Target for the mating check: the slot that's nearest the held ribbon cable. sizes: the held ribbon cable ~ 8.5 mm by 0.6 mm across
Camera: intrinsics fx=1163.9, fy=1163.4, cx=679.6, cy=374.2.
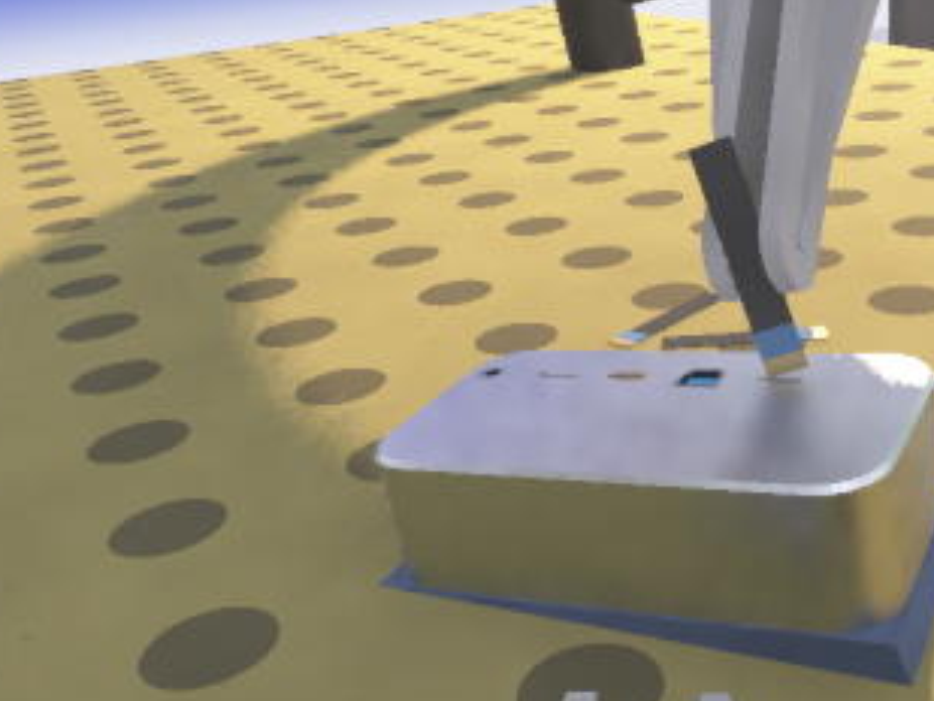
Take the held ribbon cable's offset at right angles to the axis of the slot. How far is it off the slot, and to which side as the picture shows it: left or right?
2 mm to the right
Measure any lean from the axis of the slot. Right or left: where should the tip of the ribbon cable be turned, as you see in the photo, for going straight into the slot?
left
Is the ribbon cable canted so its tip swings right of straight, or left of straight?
Right
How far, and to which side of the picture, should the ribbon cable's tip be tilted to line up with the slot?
11° to the left
